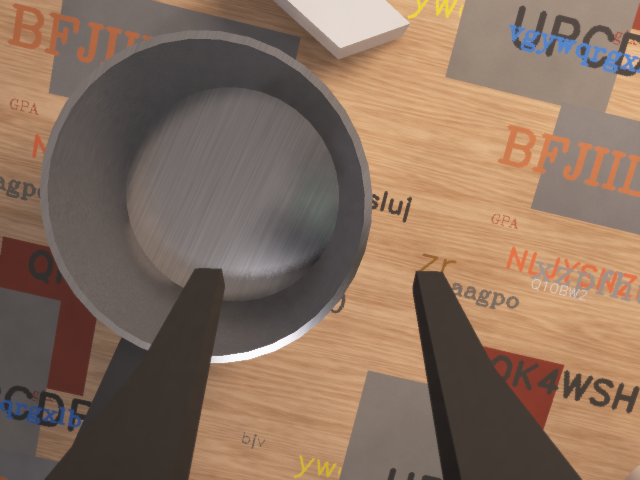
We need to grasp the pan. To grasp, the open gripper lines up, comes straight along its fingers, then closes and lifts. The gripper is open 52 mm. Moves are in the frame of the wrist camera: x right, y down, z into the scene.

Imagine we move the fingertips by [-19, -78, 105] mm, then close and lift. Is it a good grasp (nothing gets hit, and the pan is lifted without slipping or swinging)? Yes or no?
No

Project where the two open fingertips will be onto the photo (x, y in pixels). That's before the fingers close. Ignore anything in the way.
[229, 102] and [334, 104]

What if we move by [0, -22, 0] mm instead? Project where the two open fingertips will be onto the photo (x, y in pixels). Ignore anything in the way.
[223, 194] and [414, 197]

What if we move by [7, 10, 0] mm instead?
[247, 314] and [438, 316]
